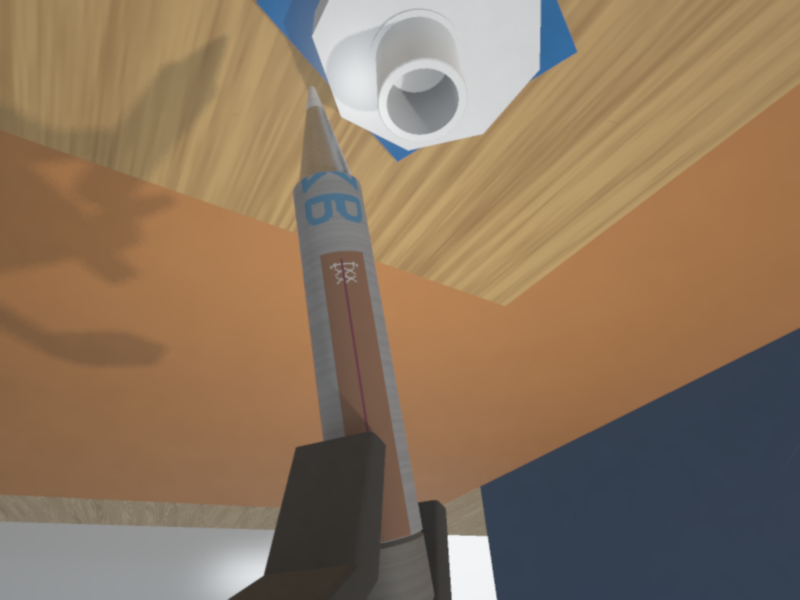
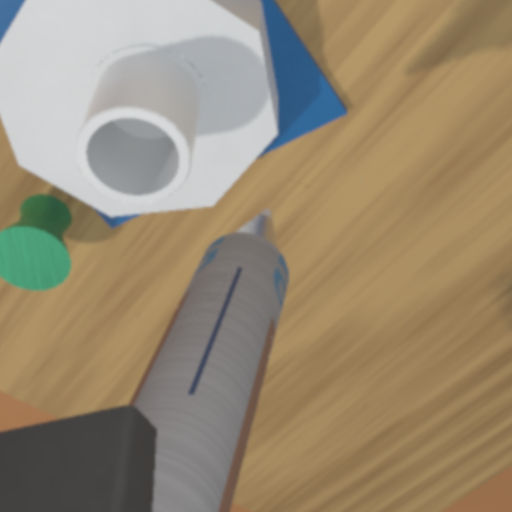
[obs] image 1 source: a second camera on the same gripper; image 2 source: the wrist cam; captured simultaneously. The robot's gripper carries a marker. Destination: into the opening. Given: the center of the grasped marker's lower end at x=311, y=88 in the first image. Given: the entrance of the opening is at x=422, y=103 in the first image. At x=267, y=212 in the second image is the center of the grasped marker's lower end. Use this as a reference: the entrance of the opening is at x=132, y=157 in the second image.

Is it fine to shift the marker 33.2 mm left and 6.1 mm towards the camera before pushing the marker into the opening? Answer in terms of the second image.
No. Tilt the marker's back end 9° right and 16° away from the camera, pivoting on its leading end. Then make that move, and guide it straight in.
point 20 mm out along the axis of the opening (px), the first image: x=428, y=143
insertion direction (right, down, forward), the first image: [-0.04, -0.80, 0.59]
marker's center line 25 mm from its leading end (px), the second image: x=251, y=254
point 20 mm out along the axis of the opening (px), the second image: x=119, y=209
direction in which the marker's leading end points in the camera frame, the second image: [0.24, -0.29, 0.93]
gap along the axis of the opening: 5.4 mm
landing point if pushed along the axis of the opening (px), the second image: x=267, y=198
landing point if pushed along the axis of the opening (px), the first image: x=312, y=78
